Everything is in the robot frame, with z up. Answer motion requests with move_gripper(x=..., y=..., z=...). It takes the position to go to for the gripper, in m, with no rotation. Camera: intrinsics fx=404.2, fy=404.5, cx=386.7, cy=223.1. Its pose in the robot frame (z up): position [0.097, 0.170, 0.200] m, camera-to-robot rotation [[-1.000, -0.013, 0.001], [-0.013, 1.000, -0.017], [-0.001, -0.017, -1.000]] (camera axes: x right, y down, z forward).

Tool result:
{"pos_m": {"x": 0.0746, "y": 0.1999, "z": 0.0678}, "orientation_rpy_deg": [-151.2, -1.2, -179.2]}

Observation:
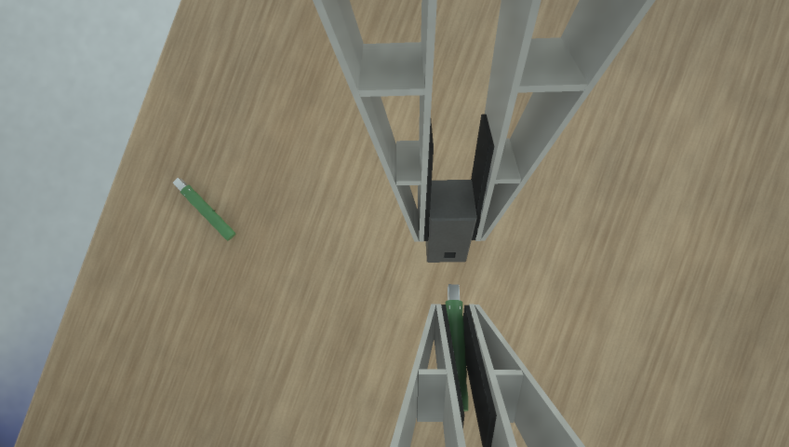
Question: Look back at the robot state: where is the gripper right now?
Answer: {"x": 0.0746, "y": 0.1999, "z": 0.0678}
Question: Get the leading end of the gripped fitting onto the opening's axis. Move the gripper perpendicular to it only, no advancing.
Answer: move_gripper(x=0.0751, y=0.1991, z=0.0690)
